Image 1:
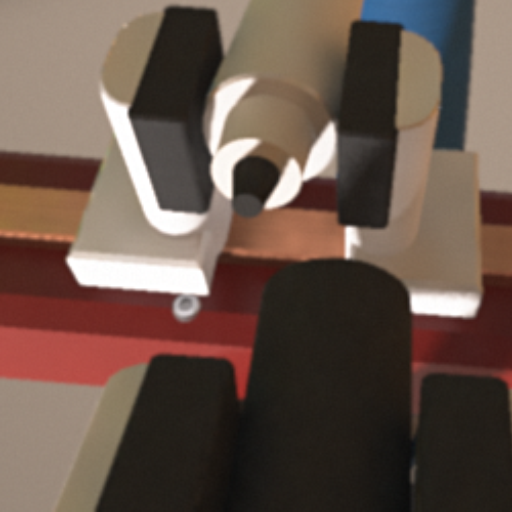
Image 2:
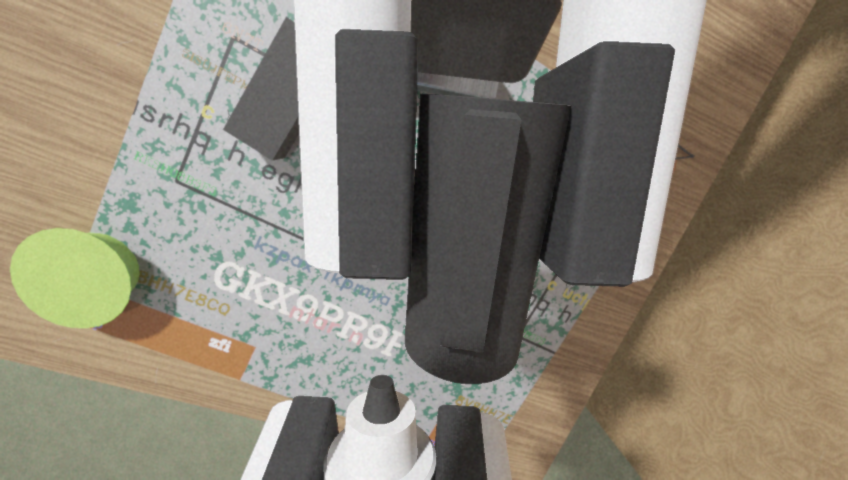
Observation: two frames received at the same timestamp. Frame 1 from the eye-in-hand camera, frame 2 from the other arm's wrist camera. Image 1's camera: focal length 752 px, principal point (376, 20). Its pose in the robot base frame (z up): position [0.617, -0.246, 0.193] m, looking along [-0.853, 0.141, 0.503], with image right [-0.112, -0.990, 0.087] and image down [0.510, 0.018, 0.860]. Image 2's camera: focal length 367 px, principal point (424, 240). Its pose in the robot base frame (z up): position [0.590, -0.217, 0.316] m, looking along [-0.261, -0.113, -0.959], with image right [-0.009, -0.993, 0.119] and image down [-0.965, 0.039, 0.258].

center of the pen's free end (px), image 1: (246, 206)
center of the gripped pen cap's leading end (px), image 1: (337, 299)
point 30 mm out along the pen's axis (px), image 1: (177, 434)
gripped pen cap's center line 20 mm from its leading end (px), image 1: (321, 486)
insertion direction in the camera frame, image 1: [0.07, -0.50, 0.87]
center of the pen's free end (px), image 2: (381, 381)
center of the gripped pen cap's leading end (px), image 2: (460, 344)
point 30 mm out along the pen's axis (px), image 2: (383, 211)
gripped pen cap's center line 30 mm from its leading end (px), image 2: (486, 150)
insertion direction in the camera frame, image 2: [-0.04, 0.97, 0.24]
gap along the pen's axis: 10.1 mm
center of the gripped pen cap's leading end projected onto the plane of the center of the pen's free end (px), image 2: (456, 399)
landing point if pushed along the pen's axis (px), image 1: (345, 236)
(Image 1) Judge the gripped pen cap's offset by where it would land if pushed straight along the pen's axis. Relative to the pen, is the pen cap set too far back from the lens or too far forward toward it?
Too far back from the lens, 1.8 mm.
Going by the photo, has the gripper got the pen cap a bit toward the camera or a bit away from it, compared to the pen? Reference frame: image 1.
A bit away from the camera, 1.8 mm.
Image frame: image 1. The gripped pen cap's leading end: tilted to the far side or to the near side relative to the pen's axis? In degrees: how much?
near side, 7.6°
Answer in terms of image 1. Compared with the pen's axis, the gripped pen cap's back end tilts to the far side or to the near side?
far side
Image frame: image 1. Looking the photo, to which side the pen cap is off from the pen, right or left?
Right
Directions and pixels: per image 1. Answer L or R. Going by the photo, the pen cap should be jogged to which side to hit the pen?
L
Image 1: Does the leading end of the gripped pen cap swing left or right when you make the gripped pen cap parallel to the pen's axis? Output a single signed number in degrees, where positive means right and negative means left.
+3.4
